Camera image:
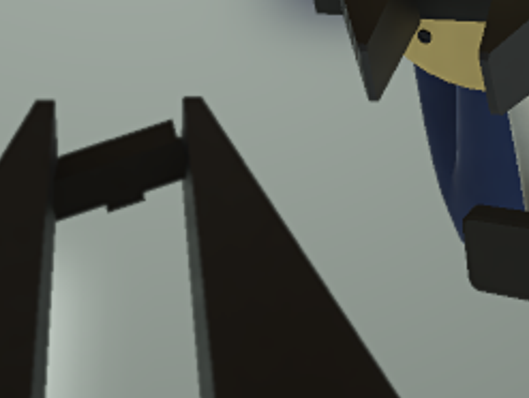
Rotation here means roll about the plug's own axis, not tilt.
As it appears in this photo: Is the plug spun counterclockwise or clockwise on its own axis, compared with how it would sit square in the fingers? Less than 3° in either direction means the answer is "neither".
Counterclockwise
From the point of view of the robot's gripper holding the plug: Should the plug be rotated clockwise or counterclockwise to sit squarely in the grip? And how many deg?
Clockwise, 15.5°
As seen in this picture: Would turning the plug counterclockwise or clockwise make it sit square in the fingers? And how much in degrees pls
Clockwise, 15.5°
